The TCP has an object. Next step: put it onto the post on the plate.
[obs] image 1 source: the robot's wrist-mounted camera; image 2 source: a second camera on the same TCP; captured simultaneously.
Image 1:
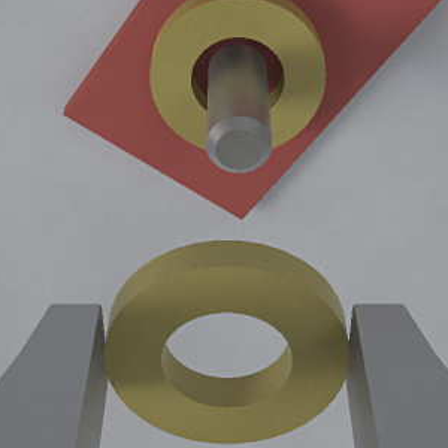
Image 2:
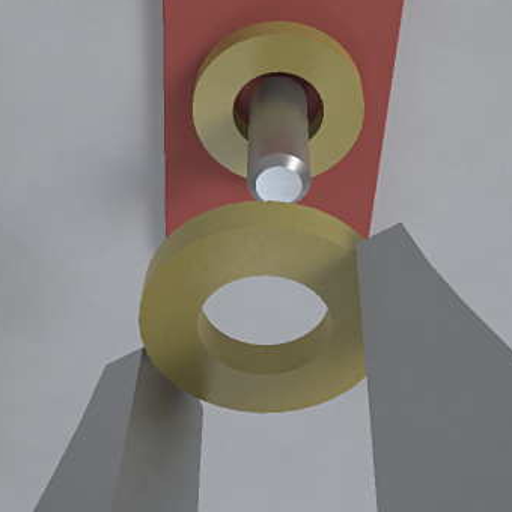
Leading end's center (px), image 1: (226, 332)
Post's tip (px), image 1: (239, 150)
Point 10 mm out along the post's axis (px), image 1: (239, 183)
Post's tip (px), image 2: (278, 185)
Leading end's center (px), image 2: (264, 298)
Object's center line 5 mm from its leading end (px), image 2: (264, 323)
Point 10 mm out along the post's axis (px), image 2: (279, 221)
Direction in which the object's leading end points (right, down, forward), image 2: [0.02, -0.59, 0.81]
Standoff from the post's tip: 36.5 mm
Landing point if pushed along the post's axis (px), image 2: (266, 151)
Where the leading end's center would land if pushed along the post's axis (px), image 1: (226, 185)
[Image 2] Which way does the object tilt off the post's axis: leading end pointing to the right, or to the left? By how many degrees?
0°
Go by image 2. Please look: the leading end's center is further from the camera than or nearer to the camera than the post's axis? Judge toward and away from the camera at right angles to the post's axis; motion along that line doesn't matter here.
Nearer
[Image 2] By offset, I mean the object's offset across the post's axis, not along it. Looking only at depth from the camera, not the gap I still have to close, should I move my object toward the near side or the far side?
Toward the far side.
